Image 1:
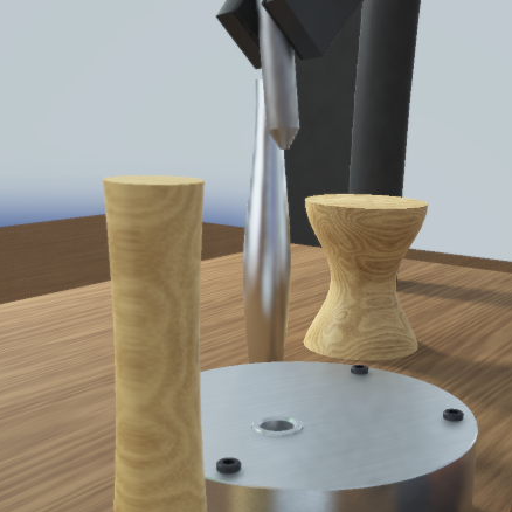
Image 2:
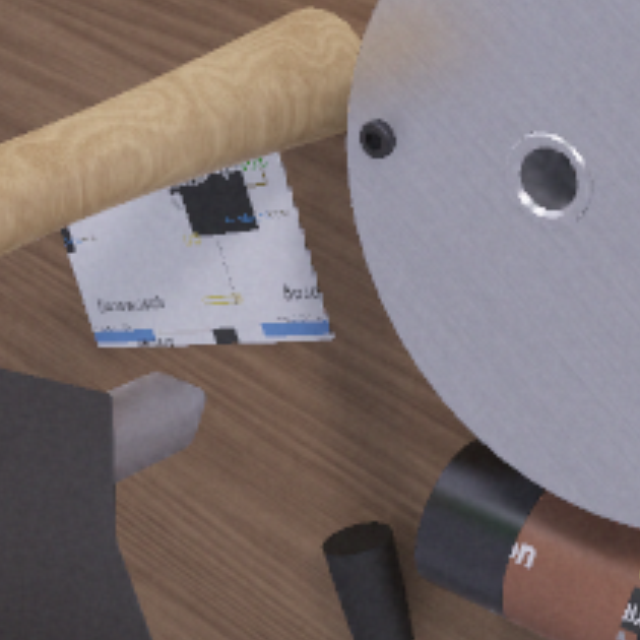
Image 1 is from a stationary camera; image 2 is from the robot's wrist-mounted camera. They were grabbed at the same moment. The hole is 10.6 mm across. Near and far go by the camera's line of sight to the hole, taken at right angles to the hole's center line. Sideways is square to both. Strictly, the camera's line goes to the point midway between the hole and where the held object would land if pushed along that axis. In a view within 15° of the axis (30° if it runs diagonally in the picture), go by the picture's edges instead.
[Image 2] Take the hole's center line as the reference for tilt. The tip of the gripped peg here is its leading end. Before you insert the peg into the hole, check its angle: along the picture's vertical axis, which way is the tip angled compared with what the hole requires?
Down
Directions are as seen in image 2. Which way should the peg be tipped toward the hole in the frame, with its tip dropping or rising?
rising
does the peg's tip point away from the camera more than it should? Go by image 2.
yes
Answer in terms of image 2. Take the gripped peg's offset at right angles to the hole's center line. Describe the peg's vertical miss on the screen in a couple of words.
Too far down
